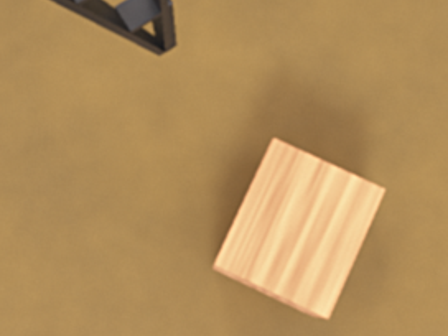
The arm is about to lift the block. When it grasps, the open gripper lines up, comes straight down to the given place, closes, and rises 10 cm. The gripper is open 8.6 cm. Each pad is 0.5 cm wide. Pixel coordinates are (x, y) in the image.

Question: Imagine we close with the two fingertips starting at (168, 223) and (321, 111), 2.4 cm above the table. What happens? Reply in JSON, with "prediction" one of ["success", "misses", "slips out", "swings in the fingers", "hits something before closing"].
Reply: {"prediction": "slips out"}
